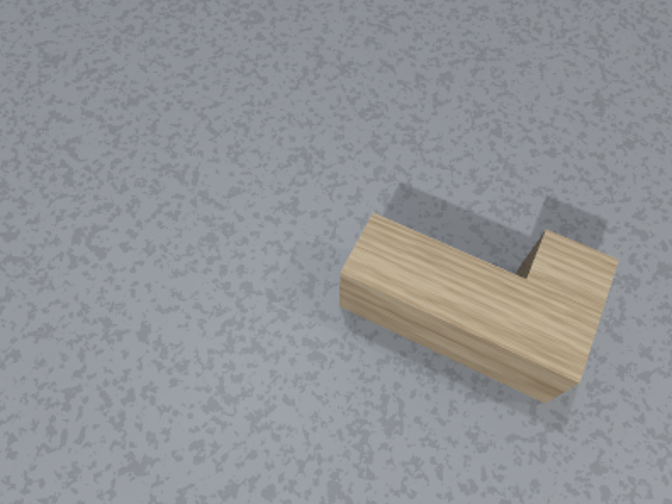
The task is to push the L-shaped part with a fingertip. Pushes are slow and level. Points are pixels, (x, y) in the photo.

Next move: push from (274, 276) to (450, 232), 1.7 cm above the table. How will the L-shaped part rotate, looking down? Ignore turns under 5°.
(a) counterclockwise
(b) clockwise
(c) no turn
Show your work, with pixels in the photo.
In the photo, it goes mostly right.
The center of mass is at (480, 304).
The push's line passes above the center of mass.
Pushing right, above the center of mass, turns it clockwise.
Answer: b
